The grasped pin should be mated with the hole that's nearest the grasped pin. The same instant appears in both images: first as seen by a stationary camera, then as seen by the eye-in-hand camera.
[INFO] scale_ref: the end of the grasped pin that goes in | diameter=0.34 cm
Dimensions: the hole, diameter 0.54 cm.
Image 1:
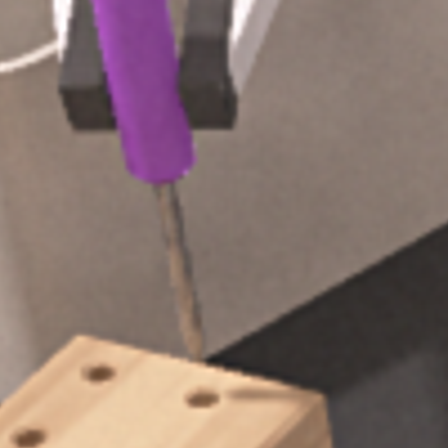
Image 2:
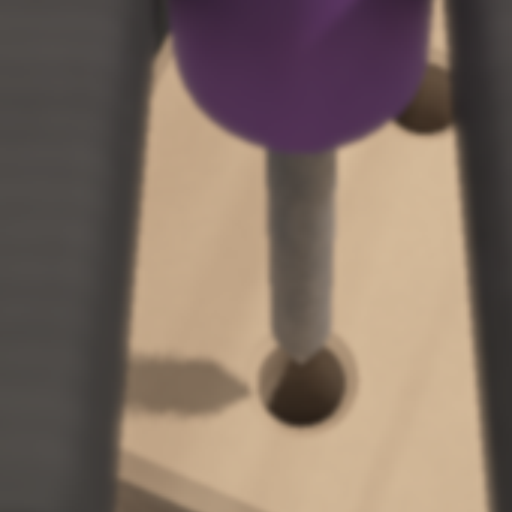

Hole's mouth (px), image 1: (203,396)
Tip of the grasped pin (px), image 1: (199,364)
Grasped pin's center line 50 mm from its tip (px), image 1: (147,91)
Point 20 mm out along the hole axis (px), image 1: (183,292)
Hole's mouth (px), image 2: (301,378)
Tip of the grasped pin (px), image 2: (301,358)
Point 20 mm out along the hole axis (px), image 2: (301,239)
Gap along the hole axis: 0.006 m
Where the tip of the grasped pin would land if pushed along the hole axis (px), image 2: (301,393)
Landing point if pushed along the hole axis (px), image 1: (204,393)
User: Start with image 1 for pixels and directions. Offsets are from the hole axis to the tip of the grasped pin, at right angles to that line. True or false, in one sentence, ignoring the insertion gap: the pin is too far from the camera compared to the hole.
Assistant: True, it is too far from the camera.
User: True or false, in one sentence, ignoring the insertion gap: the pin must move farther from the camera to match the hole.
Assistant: False, it must not move farther from the camera.
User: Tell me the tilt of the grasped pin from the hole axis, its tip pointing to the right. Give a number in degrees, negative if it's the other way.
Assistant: 0
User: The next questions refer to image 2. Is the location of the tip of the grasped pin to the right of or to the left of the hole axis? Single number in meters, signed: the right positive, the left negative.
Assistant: 0.000
